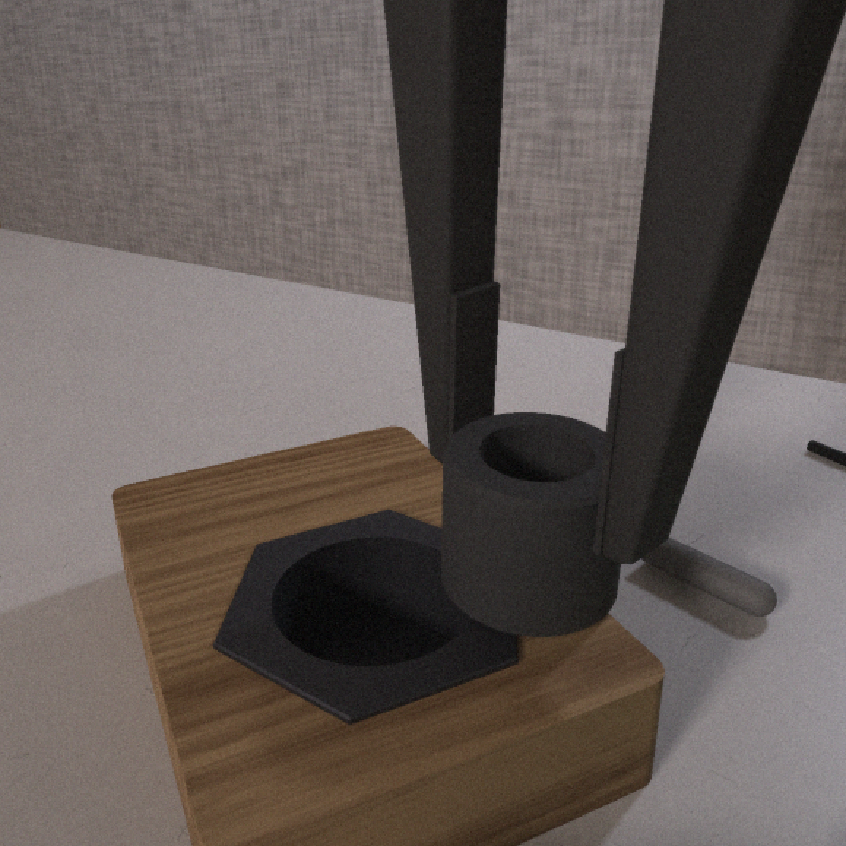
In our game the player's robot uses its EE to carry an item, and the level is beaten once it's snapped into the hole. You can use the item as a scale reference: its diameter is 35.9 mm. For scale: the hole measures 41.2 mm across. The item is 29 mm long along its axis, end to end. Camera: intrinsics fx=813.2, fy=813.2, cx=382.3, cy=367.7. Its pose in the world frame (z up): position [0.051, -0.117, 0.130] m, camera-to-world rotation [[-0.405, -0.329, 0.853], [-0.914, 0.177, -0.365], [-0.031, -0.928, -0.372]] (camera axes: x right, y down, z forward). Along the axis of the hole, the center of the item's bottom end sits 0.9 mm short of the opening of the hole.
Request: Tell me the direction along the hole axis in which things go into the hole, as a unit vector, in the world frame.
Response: [0.00, 0.00, -1.00]

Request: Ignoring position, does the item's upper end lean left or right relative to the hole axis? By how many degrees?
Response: Right, 1°

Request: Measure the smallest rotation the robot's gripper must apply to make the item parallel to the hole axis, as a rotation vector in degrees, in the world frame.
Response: [0, 2, 0]
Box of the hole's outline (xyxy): [271, 537, 473, 666]
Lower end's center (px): (527, 575)
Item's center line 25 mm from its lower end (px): (535, 471)

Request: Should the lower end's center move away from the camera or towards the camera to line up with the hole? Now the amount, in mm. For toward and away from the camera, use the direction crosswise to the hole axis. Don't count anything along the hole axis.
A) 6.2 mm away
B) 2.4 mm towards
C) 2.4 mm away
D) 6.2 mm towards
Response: D

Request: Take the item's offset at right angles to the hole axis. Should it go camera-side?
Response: Yes.
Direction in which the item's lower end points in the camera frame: [0.01, 0.91, 0.41]

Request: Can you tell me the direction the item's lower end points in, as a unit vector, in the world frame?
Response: [0.04, 0.00, -1.00]

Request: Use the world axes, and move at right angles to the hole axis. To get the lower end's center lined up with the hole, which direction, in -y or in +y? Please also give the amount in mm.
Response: +y, 30.8 mm
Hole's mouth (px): (372, 594)
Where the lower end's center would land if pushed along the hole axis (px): (527, 579)
